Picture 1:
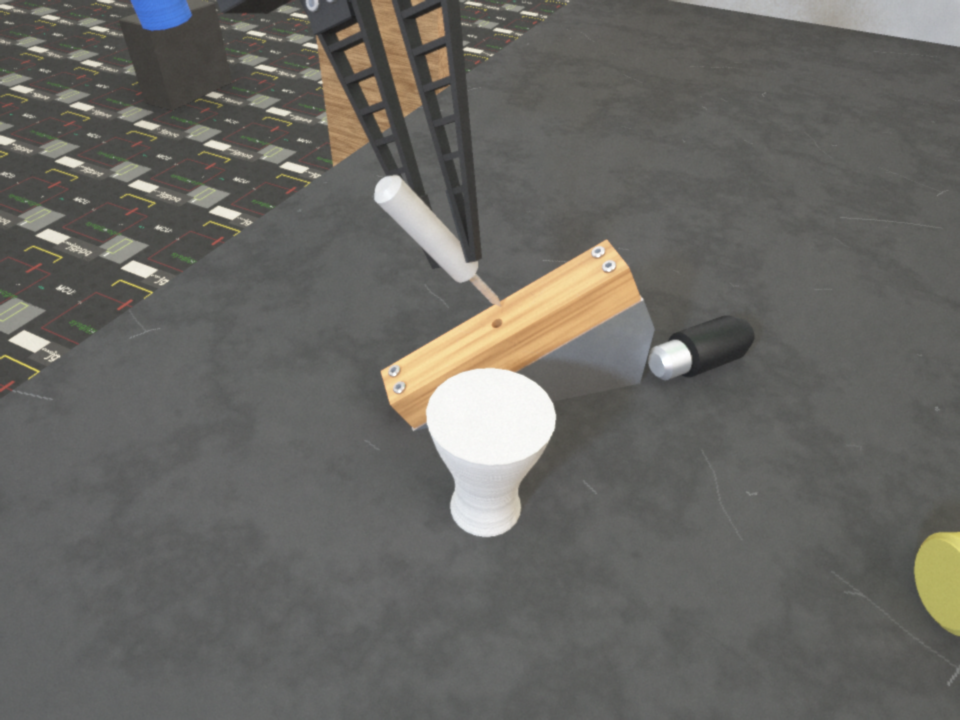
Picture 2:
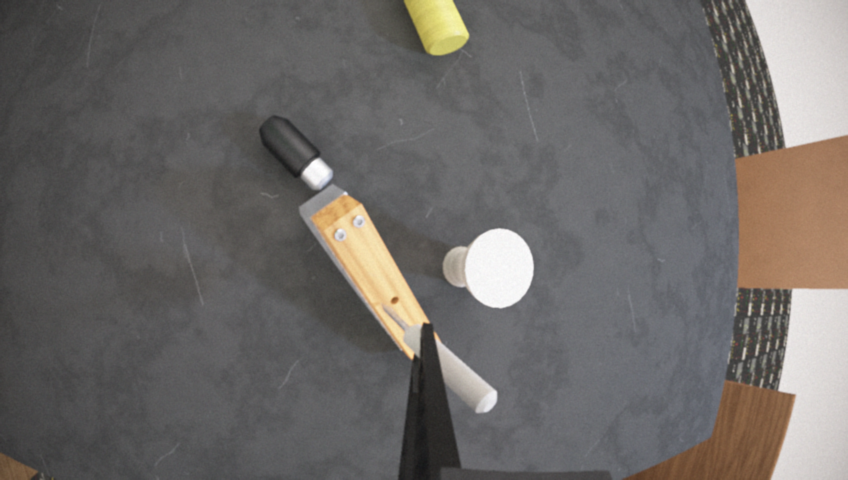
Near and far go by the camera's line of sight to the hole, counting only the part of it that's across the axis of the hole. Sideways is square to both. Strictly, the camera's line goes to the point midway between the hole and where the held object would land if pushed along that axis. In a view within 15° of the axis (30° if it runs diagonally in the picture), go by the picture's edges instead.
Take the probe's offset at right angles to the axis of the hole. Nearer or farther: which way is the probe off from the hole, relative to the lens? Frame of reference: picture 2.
Nearer
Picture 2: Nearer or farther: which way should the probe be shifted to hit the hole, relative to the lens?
Farther
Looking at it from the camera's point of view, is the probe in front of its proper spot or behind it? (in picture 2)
front
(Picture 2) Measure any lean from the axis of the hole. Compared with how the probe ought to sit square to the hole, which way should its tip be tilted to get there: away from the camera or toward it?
Away from the camera
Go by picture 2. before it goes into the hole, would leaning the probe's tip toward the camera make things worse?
yes
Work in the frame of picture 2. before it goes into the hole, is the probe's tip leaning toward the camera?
yes
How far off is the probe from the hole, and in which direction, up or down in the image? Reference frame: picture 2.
5 mm down
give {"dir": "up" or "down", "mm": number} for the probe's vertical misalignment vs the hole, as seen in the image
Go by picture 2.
{"dir": "down", "mm": 5}
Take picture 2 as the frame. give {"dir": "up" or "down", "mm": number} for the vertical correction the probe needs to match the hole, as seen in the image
{"dir": "up", "mm": 5}
